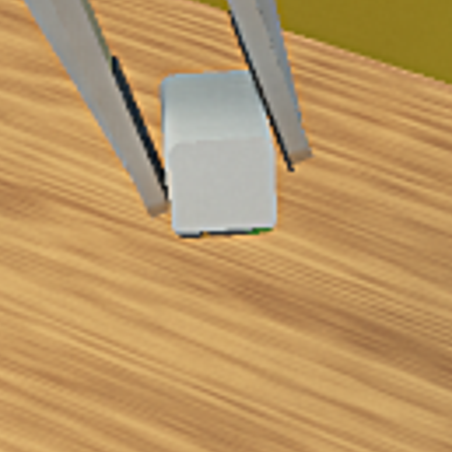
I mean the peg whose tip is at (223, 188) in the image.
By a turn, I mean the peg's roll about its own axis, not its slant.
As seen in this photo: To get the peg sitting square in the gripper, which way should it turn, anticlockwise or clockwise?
anticlockwise

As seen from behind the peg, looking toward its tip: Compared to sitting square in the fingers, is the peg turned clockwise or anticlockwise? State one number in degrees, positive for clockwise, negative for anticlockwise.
-18

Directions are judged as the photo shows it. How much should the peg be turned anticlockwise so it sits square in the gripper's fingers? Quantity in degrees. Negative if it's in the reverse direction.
18

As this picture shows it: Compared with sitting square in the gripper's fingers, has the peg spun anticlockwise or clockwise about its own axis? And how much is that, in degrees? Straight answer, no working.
18° clockwise
